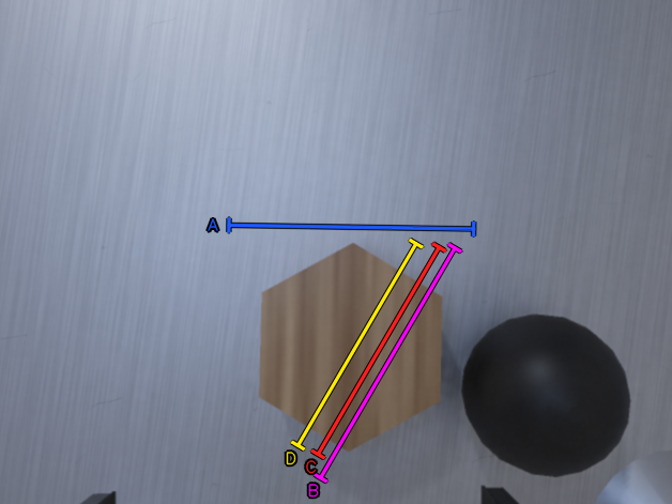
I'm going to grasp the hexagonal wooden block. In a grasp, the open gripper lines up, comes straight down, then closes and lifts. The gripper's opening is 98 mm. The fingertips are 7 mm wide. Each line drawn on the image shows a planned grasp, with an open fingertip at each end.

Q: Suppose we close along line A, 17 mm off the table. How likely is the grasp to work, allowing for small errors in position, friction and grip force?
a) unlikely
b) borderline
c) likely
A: a
